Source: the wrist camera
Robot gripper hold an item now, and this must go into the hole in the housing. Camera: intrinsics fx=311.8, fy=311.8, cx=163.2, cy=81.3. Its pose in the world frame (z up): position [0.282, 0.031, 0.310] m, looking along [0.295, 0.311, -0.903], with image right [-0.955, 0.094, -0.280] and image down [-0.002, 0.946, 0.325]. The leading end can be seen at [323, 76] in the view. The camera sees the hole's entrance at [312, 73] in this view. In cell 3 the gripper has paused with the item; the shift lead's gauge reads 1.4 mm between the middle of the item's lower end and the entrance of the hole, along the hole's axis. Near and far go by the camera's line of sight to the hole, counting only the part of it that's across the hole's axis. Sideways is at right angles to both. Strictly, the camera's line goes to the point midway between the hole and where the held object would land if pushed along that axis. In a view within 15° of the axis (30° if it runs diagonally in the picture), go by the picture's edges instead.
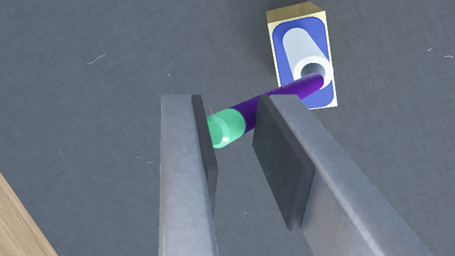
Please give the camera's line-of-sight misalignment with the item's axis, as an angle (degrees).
15

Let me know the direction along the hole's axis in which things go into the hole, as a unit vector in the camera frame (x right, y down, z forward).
[0.28, -0.32, 0.90]

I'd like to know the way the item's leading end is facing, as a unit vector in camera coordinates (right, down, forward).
[0.64, -0.14, 0.75]

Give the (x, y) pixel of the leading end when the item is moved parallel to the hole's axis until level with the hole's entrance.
[323, 75]

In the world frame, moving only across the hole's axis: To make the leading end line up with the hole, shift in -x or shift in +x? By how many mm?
4.6 mm +x

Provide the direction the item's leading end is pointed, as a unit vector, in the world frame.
[-0.39, 0.16, -0.91]

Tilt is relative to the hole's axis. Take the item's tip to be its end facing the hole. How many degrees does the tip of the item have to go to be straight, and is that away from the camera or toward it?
20°, toward the camera

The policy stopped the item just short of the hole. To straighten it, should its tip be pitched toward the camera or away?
Its tip should be pitched toward the camera.

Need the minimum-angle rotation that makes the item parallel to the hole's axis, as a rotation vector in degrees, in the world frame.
[-10, -23, 0]

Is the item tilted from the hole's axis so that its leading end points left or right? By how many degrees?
16 degrees right

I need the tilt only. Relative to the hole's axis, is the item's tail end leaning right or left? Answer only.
Left

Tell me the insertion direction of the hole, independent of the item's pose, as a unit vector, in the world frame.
[0.00, 0.00, -1.00]

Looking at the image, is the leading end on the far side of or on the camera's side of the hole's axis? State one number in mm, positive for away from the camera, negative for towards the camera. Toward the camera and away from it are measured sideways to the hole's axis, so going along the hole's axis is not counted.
3.1

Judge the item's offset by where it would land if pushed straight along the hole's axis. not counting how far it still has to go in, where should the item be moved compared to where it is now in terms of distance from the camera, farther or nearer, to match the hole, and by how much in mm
nearer, 3.1 mm
